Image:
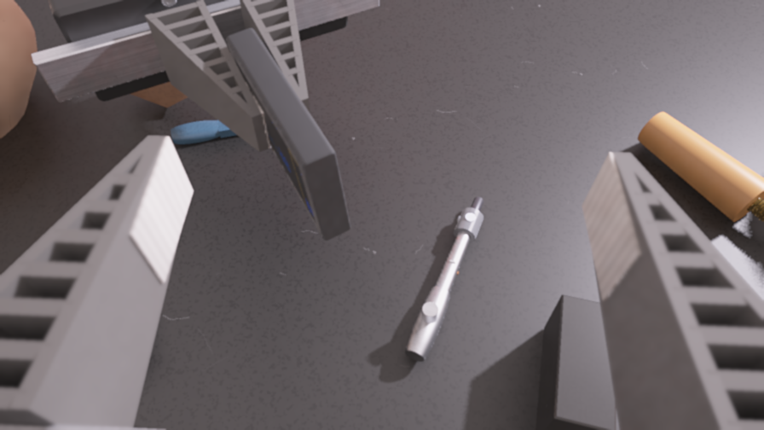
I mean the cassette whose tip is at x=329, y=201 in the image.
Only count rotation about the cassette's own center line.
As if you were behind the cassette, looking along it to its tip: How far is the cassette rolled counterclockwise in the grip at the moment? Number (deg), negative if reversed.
-5
